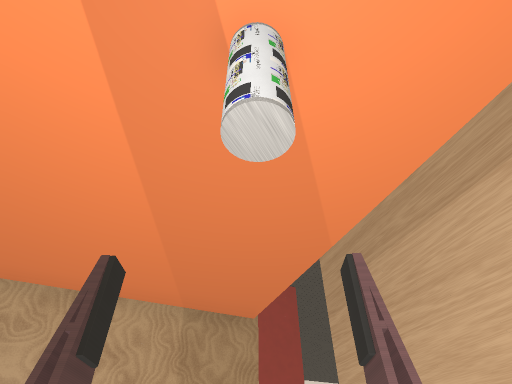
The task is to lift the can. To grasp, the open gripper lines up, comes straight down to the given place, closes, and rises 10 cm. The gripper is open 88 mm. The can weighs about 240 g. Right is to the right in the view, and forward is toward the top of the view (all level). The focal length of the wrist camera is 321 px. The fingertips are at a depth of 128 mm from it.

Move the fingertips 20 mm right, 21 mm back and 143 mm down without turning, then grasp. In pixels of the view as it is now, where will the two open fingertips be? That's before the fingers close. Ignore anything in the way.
[209, 108] and [327, 107]

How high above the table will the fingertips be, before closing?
109 mm

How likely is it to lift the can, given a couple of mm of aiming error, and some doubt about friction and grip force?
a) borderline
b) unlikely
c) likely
c

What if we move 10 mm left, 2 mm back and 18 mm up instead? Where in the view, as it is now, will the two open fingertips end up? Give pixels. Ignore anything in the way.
[82, 309] and [323, 307]

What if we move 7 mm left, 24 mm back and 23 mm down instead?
[133, 247] and [310, 245]

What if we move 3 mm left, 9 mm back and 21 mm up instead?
[104, 326] and [340, 325]

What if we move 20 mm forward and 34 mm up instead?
[66, 333] and [379, 331]
